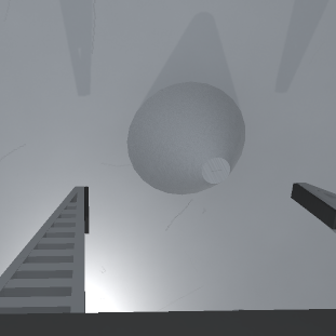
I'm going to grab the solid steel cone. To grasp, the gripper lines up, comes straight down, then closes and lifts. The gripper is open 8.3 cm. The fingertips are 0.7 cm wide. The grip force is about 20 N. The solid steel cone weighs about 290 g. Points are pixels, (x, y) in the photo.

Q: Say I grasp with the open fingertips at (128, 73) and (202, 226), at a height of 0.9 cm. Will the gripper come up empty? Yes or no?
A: Yes
